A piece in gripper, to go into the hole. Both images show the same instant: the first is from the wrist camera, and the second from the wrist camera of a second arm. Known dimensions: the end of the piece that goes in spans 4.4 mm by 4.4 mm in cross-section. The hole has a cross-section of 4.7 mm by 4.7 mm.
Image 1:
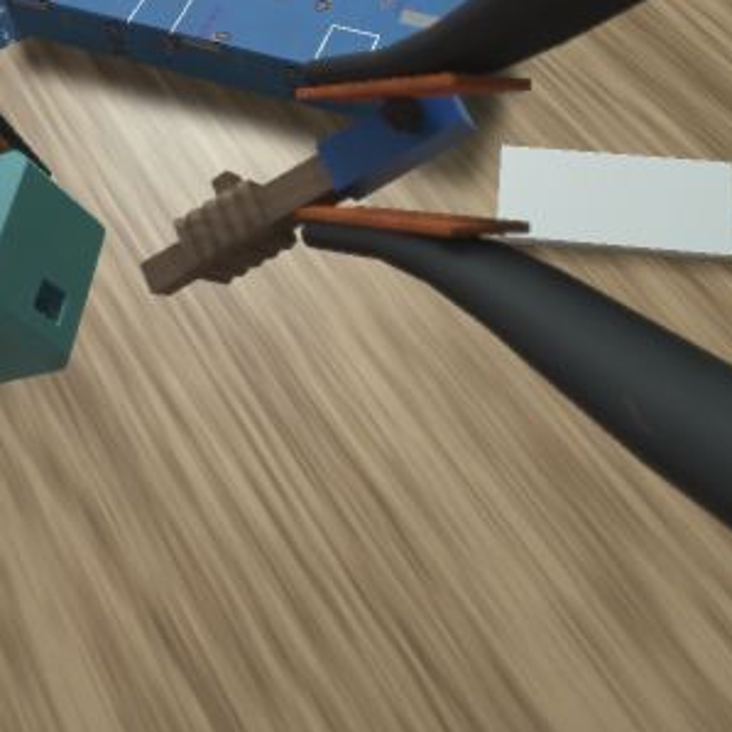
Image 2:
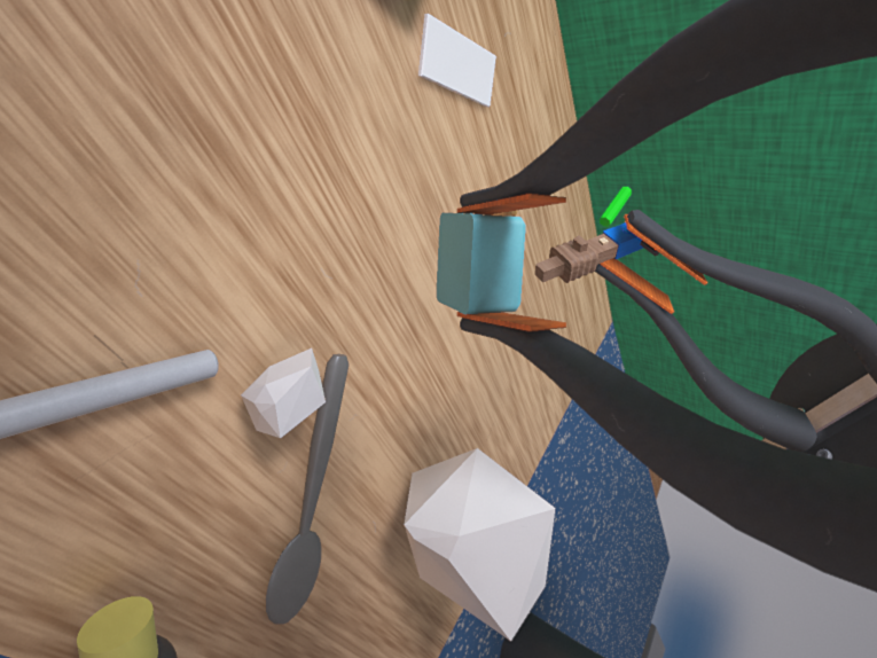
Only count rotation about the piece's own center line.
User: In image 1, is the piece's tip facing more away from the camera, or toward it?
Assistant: away
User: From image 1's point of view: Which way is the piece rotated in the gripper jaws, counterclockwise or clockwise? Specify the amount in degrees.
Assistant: clockwise, 13°
